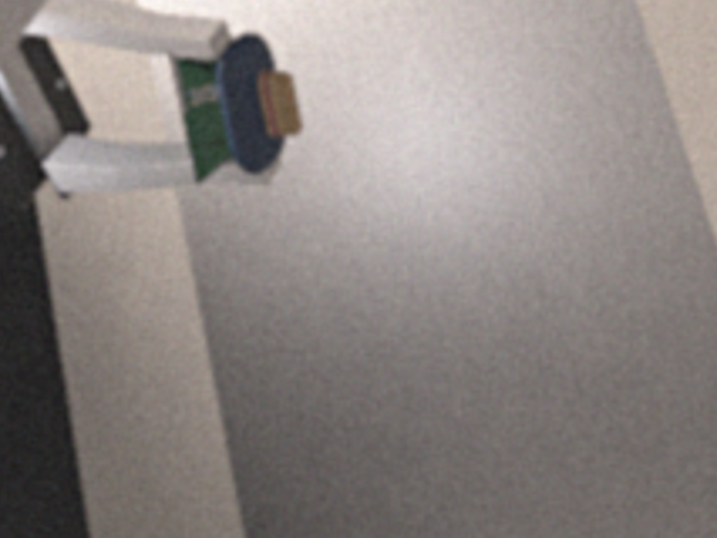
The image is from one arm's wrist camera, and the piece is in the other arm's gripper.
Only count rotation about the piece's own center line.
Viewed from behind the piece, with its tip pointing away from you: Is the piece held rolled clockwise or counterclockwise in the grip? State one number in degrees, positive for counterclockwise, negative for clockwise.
18

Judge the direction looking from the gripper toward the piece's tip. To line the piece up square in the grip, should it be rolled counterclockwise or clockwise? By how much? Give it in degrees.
clockwise, 18°

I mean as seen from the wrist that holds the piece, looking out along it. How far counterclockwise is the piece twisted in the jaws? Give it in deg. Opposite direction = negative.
18
